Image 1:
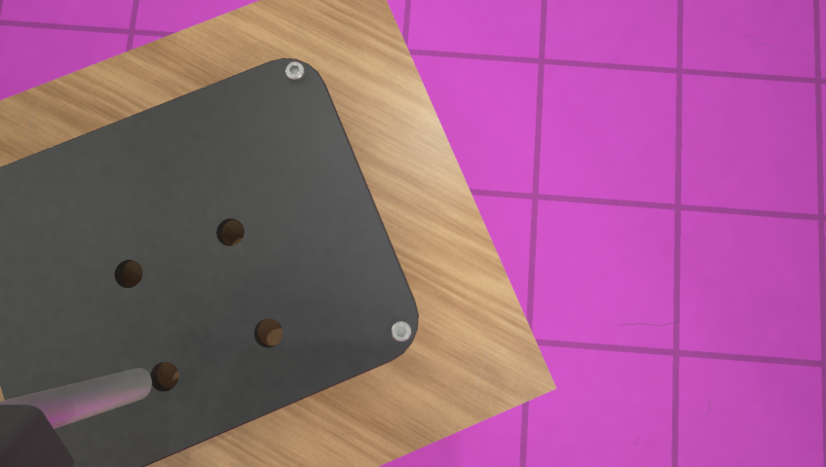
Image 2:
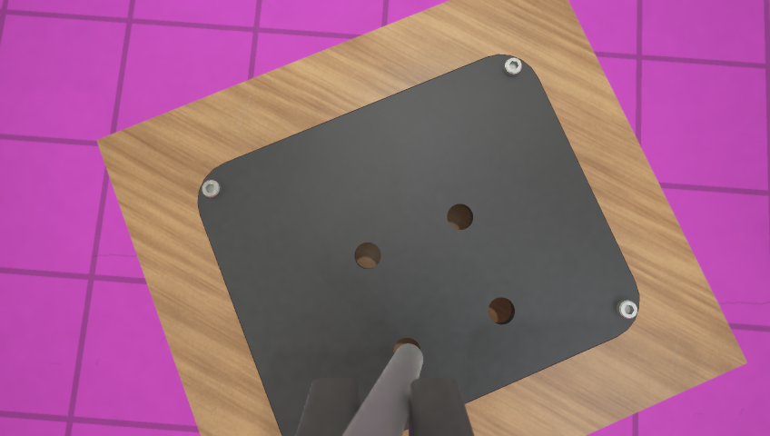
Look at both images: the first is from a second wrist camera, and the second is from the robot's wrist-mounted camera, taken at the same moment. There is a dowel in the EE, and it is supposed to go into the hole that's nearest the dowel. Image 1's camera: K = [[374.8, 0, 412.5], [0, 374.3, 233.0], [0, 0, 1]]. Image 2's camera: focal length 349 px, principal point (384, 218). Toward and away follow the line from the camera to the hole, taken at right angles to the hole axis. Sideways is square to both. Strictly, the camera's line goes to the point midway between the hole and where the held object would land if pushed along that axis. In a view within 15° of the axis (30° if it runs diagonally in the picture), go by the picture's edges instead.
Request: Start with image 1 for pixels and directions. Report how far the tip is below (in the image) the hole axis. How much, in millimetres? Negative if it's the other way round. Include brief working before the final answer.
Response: Tip at (141, 382), hole at (164, 376)
Gap along the axis ≈ 7.2 mm
Pushed straight in, it lands at (164, 373)
Its miss has a component of 3.1 px up in the image
Scale that way ≈ 4.44 px/mm
Offset = 3.1 / 4.44 = 0.7 mm
So: -0.7

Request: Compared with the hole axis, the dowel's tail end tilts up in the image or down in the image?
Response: Up

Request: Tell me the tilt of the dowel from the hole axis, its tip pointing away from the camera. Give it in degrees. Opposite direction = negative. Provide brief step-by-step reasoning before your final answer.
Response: If it were straight, the dowel would be seen about 37° from end-on
It's seen about 46° from end-on
Its tail end leans 46 - 37 = 9° away from the camera, so its tip points towards the camera
So: -9
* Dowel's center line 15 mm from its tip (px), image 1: (62, 405)
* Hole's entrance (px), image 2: (407, 351)
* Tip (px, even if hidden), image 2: (409, 357)
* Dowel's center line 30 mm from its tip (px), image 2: (384, 413)
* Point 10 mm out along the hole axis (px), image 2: (410, 365)
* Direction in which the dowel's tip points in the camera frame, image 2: [0.18, 0.13, 0.97]
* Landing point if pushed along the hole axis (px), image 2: (407, 348)
